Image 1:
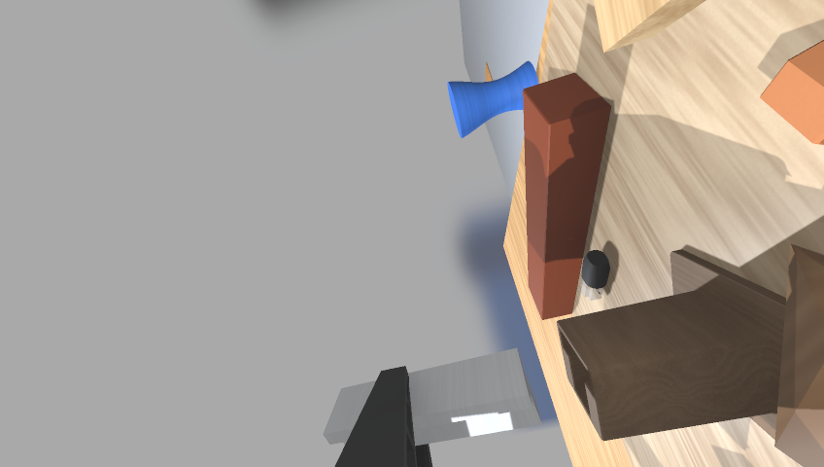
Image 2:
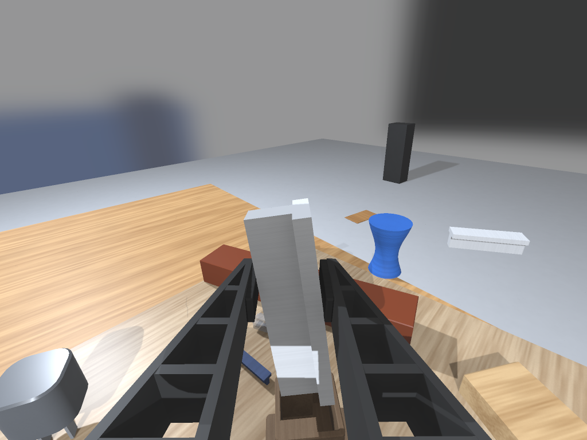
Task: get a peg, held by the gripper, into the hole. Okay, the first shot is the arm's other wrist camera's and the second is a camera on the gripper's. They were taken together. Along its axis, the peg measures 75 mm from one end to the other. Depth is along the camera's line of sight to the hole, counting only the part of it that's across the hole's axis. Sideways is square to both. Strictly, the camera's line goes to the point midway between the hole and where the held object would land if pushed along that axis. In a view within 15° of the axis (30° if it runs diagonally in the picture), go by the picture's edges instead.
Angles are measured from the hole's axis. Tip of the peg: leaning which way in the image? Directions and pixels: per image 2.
Right
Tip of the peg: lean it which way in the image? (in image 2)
Left
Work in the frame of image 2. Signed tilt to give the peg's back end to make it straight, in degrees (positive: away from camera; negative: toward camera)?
-5°
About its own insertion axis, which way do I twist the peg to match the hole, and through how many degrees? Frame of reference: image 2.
Counterclockwise, through 3 degrees.
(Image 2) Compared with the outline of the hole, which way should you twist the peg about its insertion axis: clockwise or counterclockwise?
Twist it counterclockwise.
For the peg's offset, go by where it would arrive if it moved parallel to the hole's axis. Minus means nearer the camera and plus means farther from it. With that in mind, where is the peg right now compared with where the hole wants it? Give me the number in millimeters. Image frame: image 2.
-3 mm
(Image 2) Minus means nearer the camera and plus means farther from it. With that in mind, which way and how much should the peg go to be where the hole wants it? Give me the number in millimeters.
+3 mm
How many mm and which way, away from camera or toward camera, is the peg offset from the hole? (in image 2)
3 mm toward the camera.
